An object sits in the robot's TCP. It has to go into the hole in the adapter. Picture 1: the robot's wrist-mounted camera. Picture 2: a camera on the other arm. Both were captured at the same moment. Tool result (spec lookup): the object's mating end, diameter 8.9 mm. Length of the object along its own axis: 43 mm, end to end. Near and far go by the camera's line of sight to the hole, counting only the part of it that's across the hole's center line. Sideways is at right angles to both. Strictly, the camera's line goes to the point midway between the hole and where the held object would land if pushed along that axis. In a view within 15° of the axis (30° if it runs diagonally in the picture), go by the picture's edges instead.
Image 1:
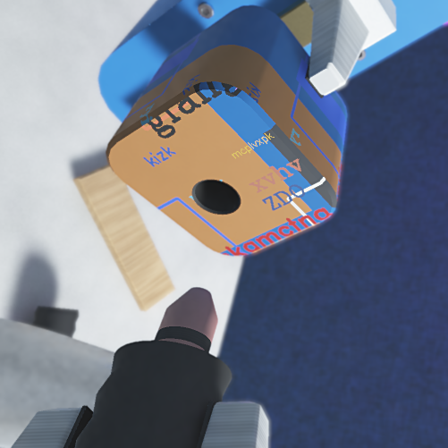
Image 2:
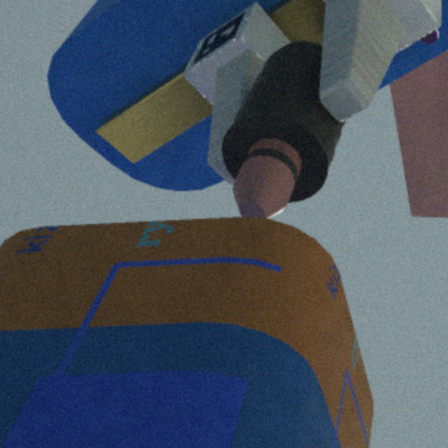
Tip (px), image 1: (200, 293)
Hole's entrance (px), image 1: (216, 197)
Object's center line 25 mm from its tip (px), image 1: (151, 436)
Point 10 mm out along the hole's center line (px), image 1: (204, 229)
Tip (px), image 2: (252, 212)
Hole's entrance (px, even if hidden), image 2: (242, 349)
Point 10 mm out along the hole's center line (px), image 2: (260, 293)
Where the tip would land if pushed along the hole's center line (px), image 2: (201, 353)
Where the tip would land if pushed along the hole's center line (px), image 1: (235, 189)

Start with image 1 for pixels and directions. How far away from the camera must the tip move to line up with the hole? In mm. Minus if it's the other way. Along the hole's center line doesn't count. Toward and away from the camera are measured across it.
+4.4

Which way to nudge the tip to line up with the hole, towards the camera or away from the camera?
Away

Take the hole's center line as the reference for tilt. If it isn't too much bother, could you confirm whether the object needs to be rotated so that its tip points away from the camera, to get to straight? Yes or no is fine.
Yes

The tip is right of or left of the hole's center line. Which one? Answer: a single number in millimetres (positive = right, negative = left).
+3.1

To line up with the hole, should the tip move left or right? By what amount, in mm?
Left, 3.1 mm

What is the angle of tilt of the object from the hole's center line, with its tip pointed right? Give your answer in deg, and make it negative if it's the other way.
0

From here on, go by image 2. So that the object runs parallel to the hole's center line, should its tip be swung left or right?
Right

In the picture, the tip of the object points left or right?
left

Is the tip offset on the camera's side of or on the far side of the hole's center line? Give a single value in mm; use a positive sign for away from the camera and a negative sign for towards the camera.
+2.8

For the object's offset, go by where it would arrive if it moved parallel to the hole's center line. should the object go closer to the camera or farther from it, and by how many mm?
closer to the camera, 2.8 mm
